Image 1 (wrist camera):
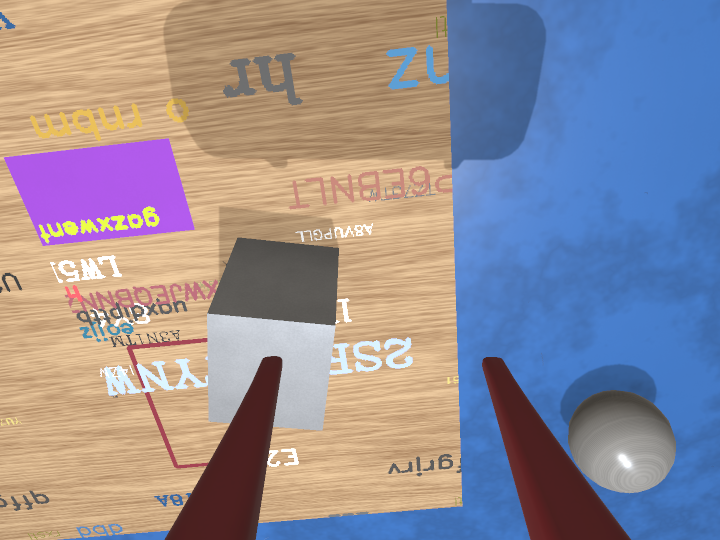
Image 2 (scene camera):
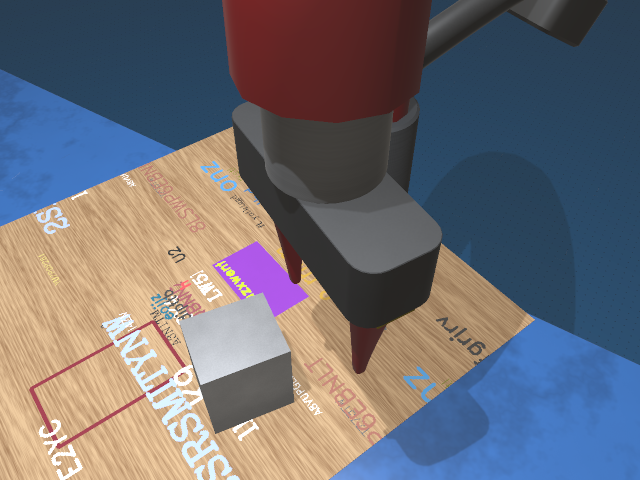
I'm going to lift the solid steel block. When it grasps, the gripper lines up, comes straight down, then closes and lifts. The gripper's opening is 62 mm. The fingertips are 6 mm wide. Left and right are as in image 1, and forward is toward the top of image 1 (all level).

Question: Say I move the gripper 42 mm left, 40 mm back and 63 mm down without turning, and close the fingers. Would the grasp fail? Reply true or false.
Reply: false

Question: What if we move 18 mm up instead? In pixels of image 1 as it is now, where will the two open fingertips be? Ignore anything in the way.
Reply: [275, 403] and [495, 403]

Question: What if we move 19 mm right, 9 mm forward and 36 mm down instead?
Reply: [345, 278] and [517, 279]

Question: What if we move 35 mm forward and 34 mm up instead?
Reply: [255, 337] and [529, 338]

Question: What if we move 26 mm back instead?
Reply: [288, 421] and [473, 422]

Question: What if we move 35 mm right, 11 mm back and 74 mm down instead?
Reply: [382, 272] and [523, 272]

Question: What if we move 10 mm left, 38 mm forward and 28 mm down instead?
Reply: [251, 212] and [445, 214]

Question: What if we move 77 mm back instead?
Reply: [296, 522] and [460, 521]
